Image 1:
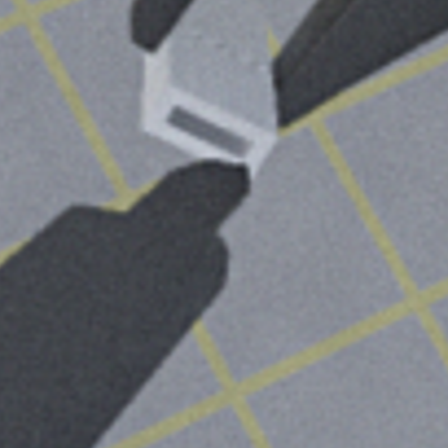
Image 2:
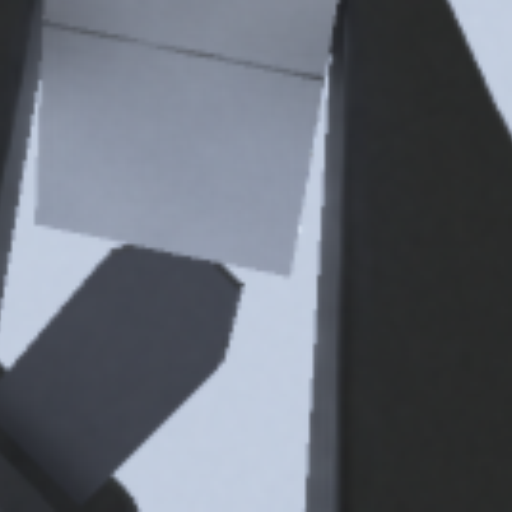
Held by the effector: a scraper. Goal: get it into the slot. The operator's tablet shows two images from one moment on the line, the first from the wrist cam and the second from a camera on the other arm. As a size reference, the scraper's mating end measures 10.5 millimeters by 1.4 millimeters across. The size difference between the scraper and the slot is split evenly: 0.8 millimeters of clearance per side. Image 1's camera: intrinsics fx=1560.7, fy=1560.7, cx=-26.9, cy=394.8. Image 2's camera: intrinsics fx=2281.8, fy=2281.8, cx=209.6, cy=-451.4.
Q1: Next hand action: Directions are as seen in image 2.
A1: Tilt the scraper's rear end 21 degrees right and 2 degrees towards the camera, pivoting on its leading end. Turn it 25 degrees clockwise, as seen from its rear end. Shift the scraper 2.8 mm left. Then push it straight in.
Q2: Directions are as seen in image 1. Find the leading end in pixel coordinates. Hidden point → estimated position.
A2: (228, 163)
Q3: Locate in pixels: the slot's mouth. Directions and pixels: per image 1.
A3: (209, 132)
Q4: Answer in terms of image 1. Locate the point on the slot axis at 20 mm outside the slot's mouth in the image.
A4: (211, 207)
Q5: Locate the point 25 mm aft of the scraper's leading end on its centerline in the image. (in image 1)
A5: (166, 225)
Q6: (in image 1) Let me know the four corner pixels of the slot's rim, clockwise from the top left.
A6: (174, 104), (255, 143), (244, 161), (163, 122)
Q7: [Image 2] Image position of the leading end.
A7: (210, 258)
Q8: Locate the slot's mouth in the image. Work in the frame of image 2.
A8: (173, 202)
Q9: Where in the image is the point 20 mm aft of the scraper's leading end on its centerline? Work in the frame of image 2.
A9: (95, 383)
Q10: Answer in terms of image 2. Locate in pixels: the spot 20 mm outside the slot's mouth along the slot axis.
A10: (155, 366)
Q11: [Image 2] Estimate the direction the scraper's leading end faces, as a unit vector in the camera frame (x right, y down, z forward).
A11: [0.41, -0.65, -0.64]
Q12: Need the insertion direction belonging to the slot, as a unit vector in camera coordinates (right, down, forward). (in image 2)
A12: [0.07, -0.76, -0.65]
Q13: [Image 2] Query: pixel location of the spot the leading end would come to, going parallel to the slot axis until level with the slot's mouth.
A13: (217, 208)
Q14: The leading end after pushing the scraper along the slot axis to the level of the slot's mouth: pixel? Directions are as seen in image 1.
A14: (227, 143)
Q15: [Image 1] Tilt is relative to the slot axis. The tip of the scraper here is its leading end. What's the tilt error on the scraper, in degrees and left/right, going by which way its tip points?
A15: 18° right
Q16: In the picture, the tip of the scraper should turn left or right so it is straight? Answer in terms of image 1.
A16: left
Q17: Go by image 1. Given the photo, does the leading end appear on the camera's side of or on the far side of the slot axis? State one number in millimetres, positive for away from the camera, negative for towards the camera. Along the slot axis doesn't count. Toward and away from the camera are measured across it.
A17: +1.6
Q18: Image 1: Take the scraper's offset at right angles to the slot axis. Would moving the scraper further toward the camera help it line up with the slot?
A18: Yes
